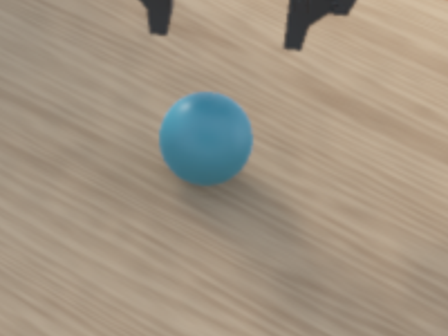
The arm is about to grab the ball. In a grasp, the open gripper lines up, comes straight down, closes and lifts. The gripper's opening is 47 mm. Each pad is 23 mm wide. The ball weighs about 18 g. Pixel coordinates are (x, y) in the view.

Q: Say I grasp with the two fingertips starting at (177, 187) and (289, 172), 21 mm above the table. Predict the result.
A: The fingers miss it, and close on air.
